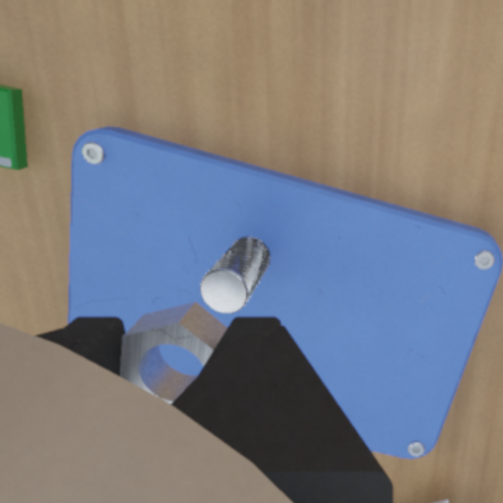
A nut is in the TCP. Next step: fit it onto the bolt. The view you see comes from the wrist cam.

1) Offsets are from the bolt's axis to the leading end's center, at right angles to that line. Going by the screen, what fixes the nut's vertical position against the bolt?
Bring it higher

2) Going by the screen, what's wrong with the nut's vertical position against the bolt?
It's low
